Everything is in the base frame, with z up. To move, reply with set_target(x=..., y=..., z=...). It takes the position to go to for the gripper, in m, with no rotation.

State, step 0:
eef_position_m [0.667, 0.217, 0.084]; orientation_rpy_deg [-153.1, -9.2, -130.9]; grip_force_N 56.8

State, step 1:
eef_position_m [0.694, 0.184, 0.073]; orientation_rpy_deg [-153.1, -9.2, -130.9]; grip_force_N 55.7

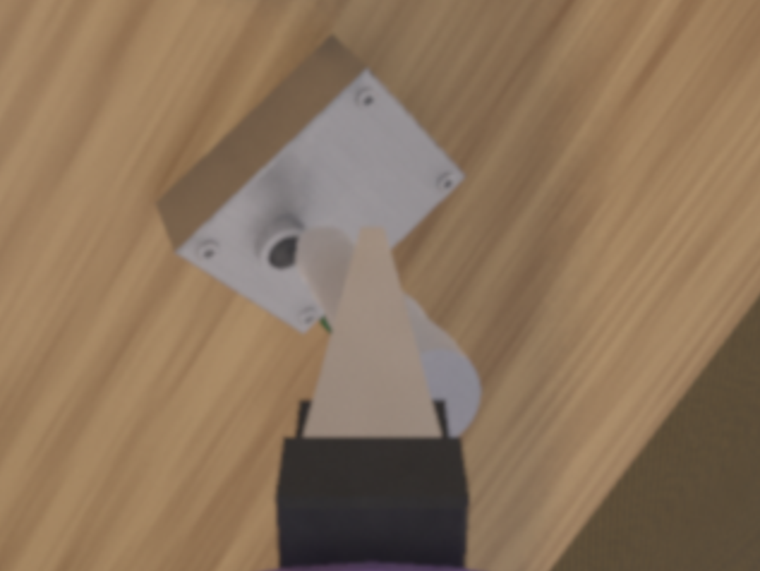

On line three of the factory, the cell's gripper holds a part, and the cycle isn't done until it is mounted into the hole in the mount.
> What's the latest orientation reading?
[-153.1, -9.2, -130.9]
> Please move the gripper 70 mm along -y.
set_target(x=0.694, y=0.114, z=0.073)
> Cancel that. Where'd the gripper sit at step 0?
[0.667, 0.217, 0.084]
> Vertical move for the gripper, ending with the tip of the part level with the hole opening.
set_target(x=0.694, y=0.184, z=0.069)
